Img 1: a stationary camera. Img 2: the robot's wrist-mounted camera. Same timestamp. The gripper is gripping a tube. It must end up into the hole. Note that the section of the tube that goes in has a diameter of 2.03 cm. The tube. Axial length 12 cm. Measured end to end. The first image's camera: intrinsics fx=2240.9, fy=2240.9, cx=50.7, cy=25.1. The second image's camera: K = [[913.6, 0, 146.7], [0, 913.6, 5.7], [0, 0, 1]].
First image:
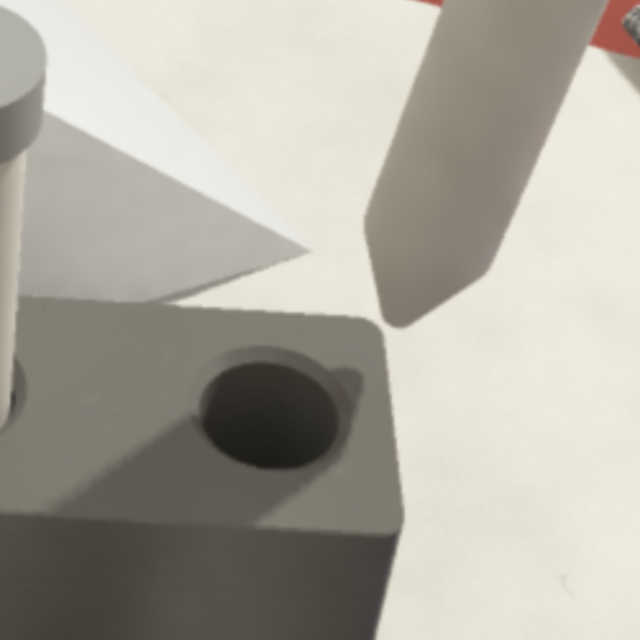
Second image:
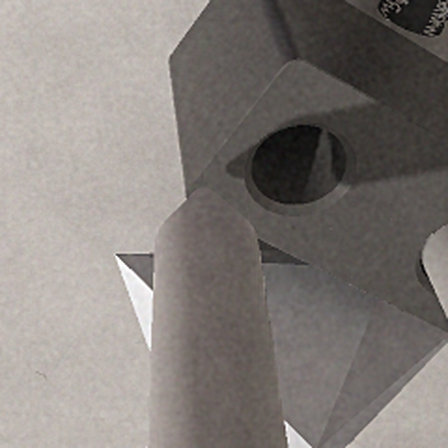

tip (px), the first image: [396, 316]
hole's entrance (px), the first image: [270, 406]
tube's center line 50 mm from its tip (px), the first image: [490, 84]
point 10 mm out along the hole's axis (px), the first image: [277, 362]
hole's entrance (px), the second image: [300, 170]
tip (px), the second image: [204, 197]
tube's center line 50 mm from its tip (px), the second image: [212, 364]
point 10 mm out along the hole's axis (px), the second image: [309, 198]
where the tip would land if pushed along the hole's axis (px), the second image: [199, 172]
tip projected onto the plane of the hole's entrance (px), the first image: [387, 356]
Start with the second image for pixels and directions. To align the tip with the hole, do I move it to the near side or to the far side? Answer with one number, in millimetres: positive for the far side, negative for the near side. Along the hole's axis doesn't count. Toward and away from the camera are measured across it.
5.7
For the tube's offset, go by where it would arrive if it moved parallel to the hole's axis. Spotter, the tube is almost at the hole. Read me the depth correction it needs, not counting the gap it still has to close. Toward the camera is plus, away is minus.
-5.7 mm
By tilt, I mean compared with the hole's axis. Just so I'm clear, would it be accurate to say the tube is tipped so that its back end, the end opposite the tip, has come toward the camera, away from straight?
Yes
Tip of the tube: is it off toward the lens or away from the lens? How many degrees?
Away from the lens, 6°
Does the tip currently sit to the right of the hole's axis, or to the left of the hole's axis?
left
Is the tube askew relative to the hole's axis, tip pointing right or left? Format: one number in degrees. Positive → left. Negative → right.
-3
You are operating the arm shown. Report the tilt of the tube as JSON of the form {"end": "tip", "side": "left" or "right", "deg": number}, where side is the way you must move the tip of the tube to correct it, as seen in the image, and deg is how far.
{"end": "tip", "side": "left", "deg": 3}
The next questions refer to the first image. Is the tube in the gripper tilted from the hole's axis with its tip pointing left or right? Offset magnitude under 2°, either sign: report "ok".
left
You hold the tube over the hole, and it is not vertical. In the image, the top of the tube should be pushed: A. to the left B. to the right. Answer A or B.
A
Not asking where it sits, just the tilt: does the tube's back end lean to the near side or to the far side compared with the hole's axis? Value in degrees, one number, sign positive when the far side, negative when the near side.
-1
